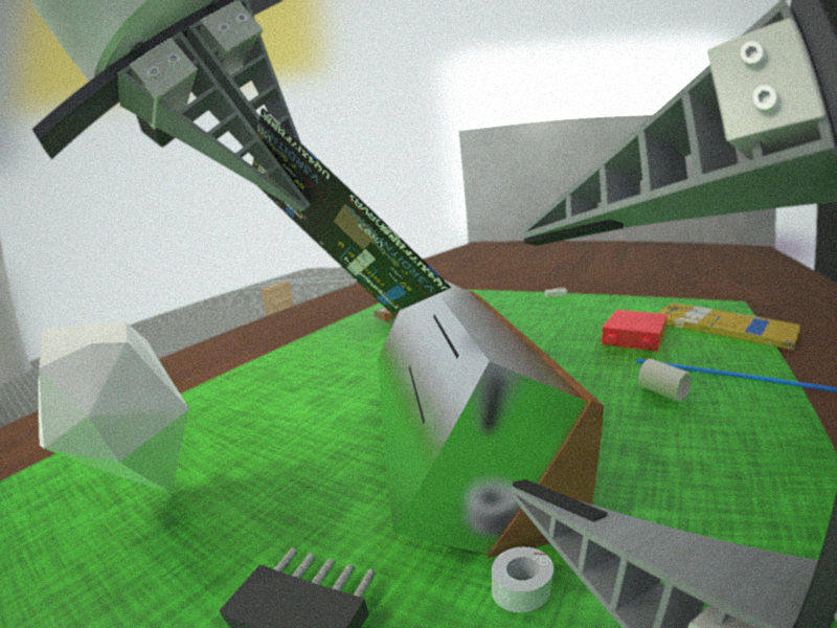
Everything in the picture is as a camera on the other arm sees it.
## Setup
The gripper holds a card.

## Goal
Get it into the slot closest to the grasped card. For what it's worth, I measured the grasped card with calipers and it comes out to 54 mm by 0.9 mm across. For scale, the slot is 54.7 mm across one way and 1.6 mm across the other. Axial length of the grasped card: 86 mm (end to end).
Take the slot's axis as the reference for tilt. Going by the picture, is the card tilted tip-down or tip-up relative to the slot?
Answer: tip-down

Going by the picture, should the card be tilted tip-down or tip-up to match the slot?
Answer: tip-up

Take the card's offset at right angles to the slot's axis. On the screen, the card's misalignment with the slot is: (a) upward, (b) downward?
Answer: (a) upward
